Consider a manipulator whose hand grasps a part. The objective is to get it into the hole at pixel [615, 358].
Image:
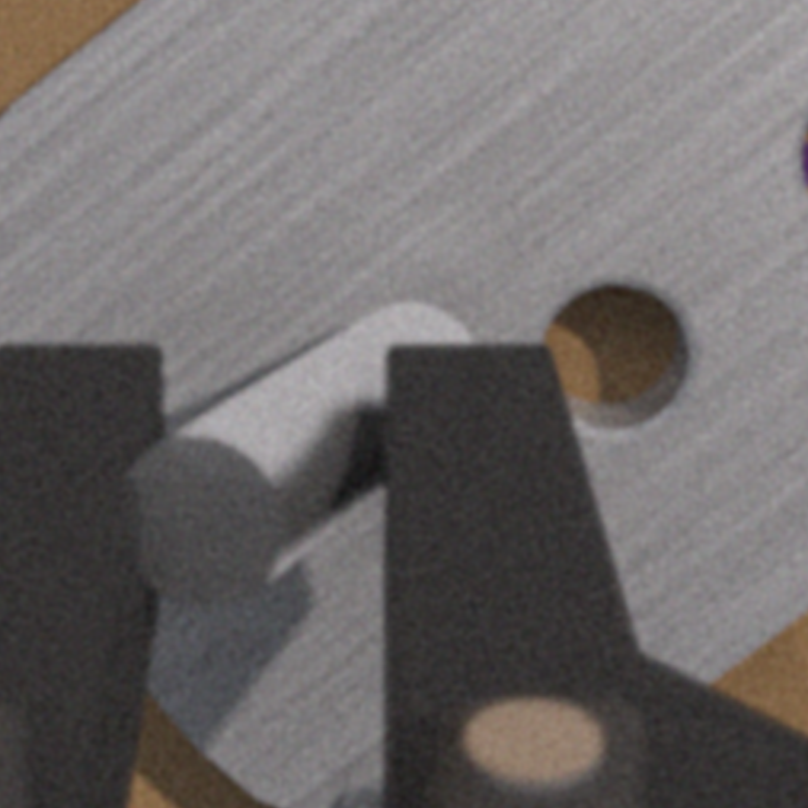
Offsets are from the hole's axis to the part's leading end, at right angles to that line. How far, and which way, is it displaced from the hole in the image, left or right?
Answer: 10.8 mm left

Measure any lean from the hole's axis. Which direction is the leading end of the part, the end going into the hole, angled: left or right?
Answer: right

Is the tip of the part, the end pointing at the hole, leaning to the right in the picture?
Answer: Yes
